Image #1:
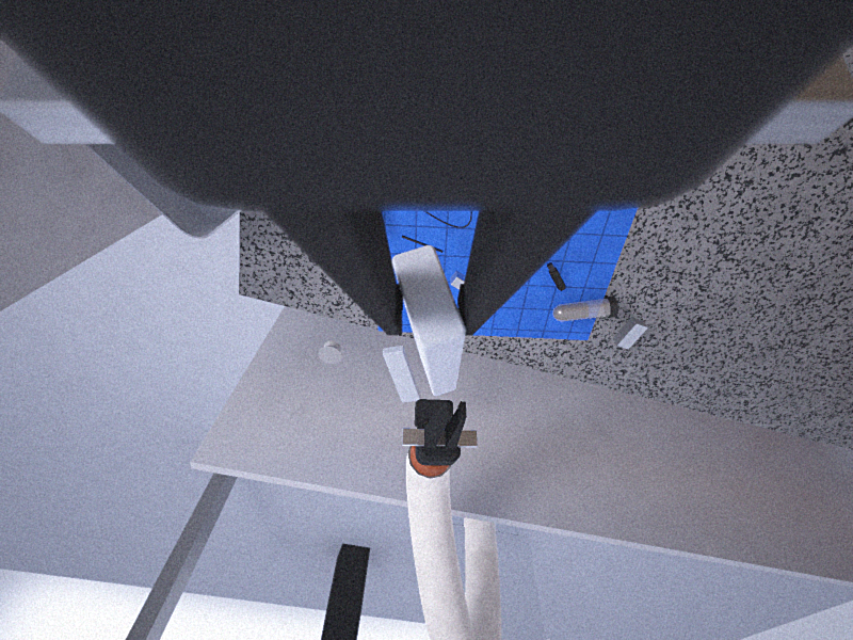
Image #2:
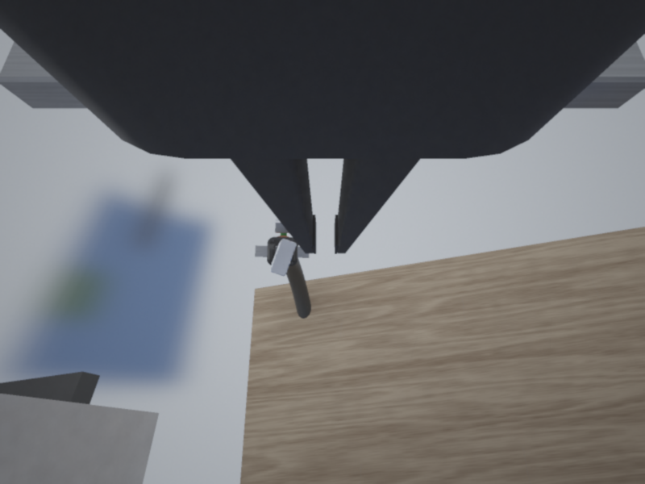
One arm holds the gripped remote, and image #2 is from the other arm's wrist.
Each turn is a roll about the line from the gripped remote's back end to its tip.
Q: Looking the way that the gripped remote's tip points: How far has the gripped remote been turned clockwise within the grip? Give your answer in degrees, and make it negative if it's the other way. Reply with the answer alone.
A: -18

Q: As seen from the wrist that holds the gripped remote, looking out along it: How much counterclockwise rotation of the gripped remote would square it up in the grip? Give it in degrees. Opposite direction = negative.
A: -18

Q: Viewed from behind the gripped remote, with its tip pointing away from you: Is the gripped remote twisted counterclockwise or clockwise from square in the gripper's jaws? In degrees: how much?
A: counterclockwise, 18°

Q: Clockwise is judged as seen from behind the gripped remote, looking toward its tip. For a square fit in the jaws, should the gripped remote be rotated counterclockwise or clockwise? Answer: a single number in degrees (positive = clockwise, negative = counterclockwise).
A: 18
